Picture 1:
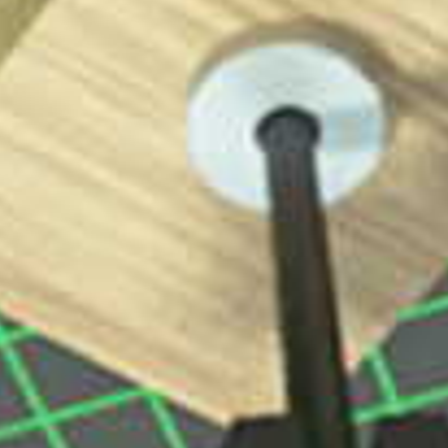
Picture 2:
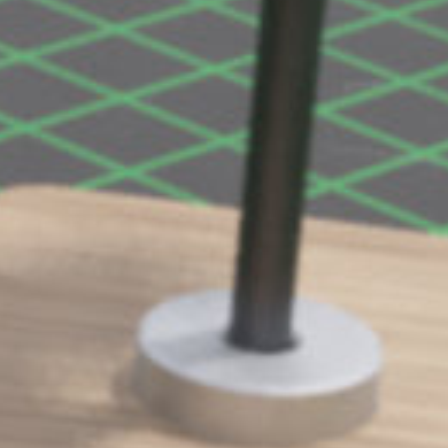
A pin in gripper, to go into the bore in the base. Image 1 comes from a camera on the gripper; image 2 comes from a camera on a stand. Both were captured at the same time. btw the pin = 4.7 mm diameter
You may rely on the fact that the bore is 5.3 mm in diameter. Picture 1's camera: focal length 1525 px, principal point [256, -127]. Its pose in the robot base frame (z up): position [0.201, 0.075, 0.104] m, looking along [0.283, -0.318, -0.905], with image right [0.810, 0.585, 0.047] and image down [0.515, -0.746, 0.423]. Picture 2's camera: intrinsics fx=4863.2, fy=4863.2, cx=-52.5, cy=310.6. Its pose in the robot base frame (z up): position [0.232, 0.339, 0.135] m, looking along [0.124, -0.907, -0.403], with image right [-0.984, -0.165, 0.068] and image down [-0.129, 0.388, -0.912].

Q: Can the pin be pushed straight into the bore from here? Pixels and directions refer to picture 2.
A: Yes. It's lined up and straight, so guide it straight in.
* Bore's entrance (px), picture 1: [287, 133]
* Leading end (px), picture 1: [287, 136]
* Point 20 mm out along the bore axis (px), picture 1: [304, 285]
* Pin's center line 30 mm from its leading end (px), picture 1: [315, 383]
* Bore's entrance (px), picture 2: [260, 337]
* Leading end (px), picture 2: [259, 333]
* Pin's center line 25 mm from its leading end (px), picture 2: [292, 11]
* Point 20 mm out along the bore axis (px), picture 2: [287, 80]
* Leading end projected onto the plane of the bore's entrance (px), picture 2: [259, 335]
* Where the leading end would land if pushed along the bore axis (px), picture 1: [287, 135]
